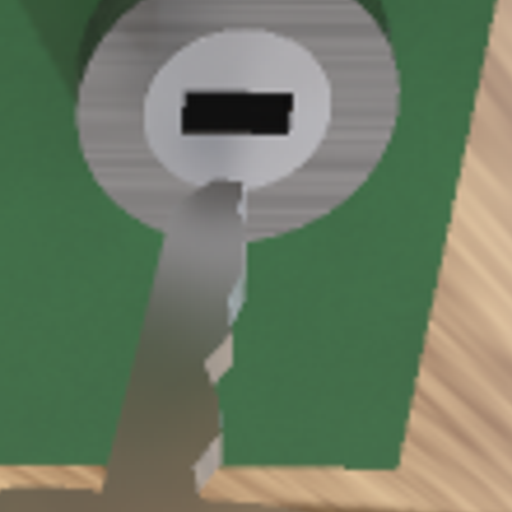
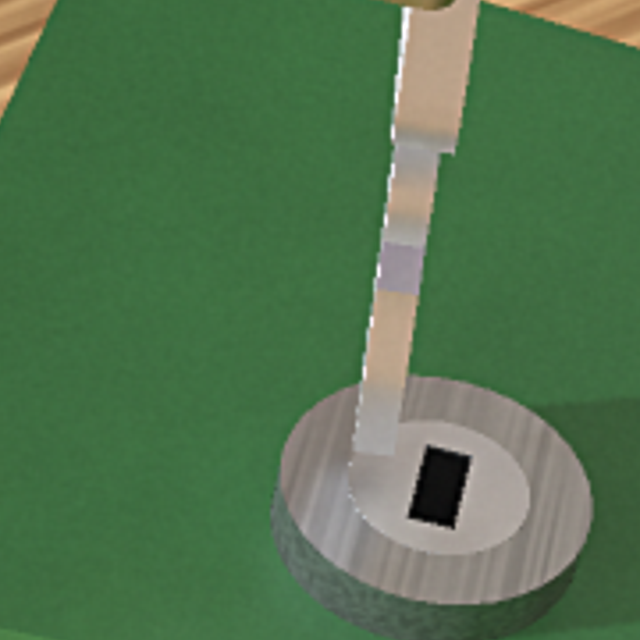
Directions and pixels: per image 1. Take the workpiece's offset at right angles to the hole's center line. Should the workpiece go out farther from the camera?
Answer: No
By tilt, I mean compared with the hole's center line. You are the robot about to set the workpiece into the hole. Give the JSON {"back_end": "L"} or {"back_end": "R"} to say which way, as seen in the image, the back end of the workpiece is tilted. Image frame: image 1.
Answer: {"back_end": "L"}
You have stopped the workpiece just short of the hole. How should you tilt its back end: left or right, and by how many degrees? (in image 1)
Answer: Right, 12°
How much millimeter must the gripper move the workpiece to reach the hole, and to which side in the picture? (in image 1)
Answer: 1.1 mm to the right
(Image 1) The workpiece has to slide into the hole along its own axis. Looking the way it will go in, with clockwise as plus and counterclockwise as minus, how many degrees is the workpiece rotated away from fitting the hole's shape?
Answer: -6°
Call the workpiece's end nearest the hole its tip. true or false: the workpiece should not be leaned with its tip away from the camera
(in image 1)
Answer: false
